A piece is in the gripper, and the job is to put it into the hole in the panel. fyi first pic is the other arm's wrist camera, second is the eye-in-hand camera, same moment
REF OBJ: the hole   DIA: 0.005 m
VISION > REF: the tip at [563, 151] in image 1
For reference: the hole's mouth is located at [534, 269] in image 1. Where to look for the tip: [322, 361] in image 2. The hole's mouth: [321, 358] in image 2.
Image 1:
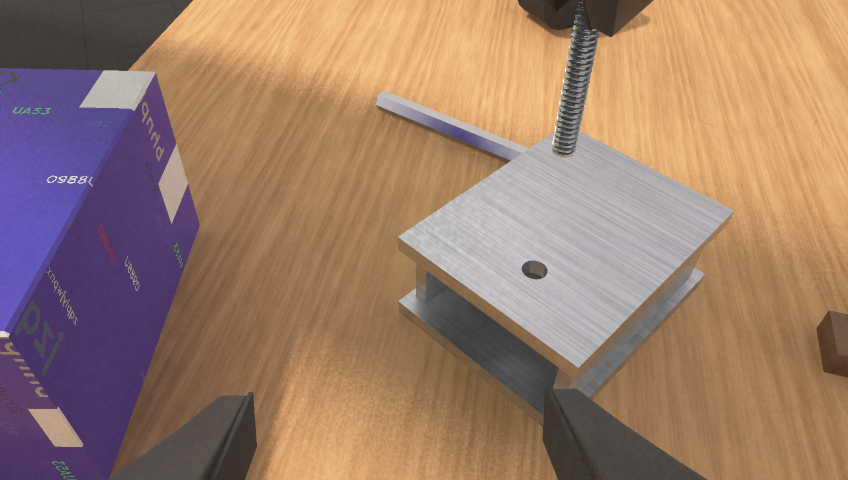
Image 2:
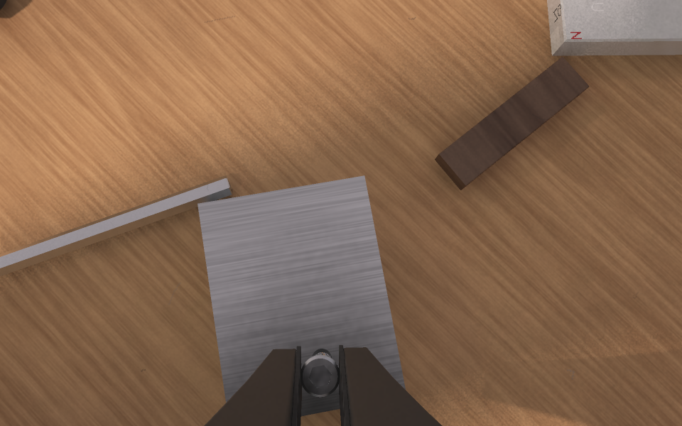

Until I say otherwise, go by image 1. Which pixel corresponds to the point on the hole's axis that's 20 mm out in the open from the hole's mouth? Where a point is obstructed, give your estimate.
[550, 190]
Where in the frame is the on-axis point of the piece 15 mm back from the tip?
[578, 69]
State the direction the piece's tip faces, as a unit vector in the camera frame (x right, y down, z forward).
[-0.01, 0.72, 0.69]
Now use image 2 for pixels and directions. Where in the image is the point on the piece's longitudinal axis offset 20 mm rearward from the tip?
[321, 370]
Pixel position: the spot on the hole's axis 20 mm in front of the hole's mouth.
[322, 364]
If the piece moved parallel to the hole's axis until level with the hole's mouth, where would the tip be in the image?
[321, 353]
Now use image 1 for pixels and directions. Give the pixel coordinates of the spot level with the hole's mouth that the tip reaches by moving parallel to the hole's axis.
[539, 267]
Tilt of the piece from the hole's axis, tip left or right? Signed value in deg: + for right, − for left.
+1
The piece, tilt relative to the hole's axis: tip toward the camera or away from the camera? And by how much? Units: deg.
toward, 1 degree
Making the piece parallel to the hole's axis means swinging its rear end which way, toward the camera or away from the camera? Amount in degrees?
toward, 1 degree
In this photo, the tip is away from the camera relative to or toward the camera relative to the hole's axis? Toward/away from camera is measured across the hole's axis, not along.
away
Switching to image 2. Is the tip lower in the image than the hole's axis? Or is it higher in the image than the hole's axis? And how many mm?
higher, 1 mm
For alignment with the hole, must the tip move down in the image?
yes
